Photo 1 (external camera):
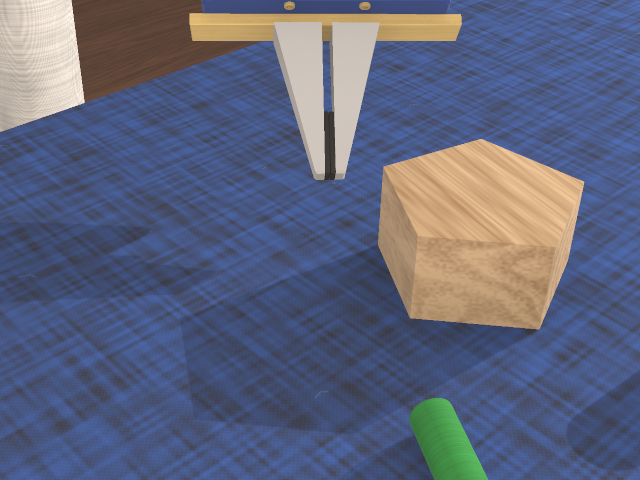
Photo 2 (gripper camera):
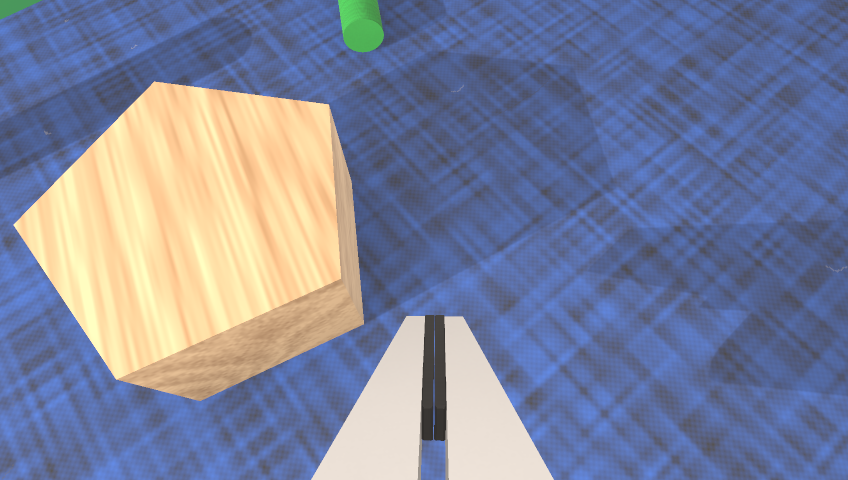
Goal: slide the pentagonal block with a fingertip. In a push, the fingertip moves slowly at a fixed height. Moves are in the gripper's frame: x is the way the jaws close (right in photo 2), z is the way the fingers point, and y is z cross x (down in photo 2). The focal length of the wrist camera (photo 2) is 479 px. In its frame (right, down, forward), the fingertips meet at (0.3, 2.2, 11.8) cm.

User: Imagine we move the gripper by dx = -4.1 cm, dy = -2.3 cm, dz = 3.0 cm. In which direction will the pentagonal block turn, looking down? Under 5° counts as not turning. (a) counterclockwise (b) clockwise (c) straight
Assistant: a

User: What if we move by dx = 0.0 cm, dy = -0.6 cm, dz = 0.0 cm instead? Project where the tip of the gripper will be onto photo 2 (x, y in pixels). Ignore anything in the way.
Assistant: (434, 310)

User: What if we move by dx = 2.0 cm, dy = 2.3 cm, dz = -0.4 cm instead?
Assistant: (510, 409)

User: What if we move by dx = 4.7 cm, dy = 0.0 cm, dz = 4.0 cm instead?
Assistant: (583, 253)
